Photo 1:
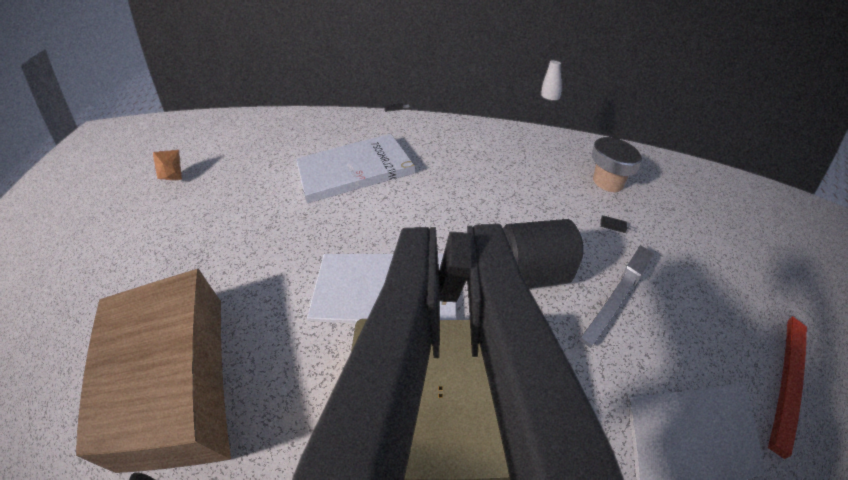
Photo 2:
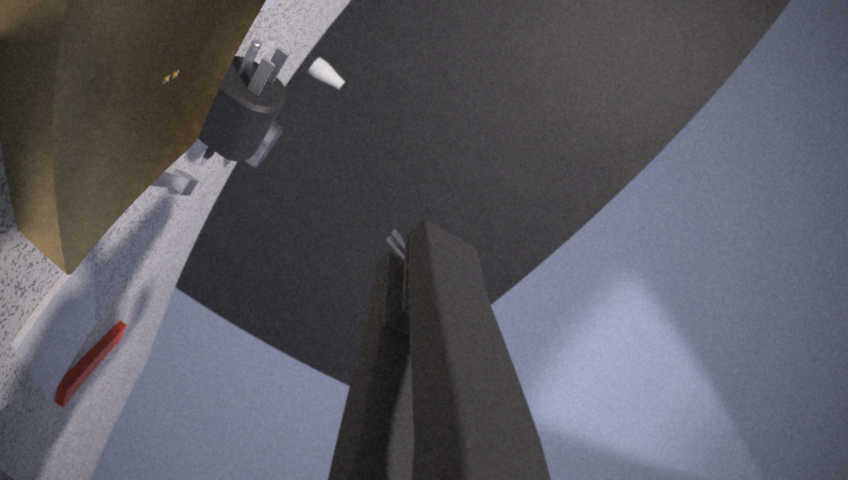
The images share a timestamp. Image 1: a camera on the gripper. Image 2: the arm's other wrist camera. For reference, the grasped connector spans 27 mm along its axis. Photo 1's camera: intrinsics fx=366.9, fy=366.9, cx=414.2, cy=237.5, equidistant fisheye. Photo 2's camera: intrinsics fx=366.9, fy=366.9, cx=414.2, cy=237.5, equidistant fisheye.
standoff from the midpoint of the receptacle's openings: 68.9 mm
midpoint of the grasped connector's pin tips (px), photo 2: [390, 234]
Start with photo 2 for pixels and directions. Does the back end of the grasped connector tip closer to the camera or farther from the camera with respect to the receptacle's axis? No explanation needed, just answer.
closer
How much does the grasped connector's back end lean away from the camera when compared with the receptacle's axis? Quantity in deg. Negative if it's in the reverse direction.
-7
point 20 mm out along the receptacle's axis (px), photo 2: [230, 120]
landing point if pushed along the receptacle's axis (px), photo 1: [440, 391]
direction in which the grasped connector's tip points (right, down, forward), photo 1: [-0.06, 0.50, 0.86]
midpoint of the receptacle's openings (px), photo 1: [440, 391]
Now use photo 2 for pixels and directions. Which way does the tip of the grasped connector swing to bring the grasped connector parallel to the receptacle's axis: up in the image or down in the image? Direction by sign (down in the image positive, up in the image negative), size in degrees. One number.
14
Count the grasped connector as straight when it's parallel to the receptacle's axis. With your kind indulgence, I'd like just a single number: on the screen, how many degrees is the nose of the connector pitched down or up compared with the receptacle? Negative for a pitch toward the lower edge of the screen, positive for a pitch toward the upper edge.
+14°
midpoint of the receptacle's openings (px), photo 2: [171, 76]
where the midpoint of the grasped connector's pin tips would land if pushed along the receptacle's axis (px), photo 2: [171, 76]
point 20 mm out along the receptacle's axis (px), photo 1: [441, 373]
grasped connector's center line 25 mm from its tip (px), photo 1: [459, 252]
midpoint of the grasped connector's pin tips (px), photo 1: [443, 297]
